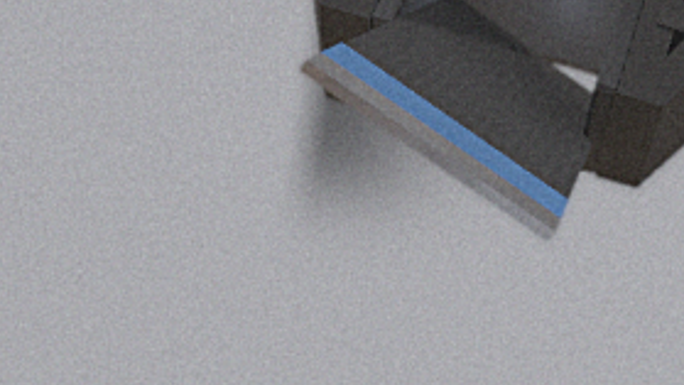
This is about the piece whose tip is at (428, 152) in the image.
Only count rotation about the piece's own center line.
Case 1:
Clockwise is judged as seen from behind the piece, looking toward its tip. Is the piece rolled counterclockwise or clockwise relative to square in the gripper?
Counterclockwise

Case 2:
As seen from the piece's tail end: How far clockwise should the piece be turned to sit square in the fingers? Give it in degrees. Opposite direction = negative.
19
